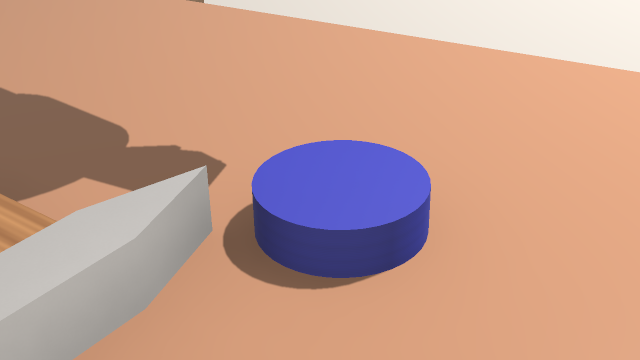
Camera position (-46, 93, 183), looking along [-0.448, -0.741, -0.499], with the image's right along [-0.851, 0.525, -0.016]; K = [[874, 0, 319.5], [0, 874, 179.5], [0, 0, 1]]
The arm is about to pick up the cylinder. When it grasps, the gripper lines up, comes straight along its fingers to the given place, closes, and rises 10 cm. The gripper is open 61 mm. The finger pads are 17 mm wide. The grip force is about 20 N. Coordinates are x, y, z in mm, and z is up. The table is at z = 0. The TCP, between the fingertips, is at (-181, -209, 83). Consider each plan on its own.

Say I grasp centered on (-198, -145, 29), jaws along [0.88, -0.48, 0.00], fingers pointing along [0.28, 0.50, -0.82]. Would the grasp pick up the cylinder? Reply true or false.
false

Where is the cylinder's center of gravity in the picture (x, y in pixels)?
(341, 204)

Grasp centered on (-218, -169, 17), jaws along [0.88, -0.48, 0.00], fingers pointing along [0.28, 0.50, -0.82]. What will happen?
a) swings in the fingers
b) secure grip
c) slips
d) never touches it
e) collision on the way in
c
